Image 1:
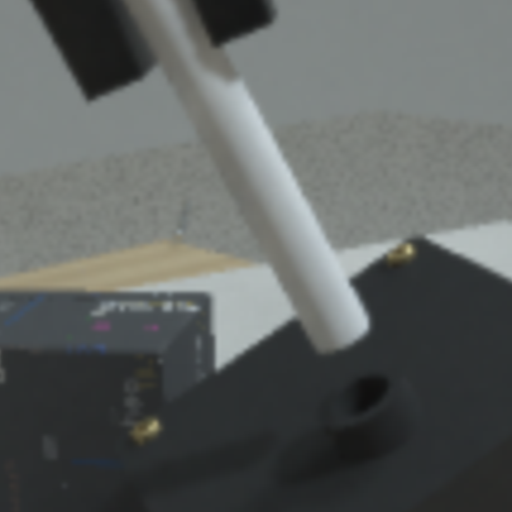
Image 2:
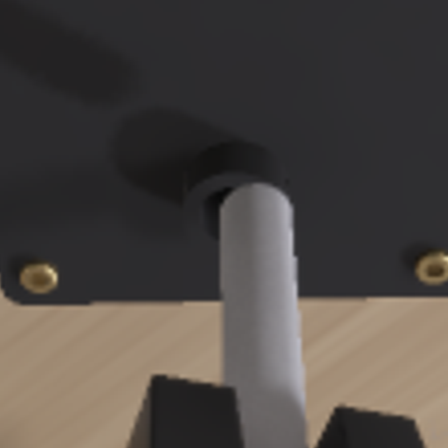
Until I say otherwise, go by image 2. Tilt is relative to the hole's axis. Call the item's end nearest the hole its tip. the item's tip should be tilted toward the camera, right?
yes
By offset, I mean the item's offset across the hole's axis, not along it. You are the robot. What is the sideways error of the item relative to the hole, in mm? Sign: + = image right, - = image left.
+2 mm
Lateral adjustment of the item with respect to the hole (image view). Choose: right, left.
Left
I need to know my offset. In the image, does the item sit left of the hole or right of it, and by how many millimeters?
Right of it, 2 mm
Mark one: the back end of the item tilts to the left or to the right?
right
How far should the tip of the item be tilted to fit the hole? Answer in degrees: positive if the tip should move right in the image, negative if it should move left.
+3°
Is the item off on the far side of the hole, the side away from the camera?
No
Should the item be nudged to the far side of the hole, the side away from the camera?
Yes
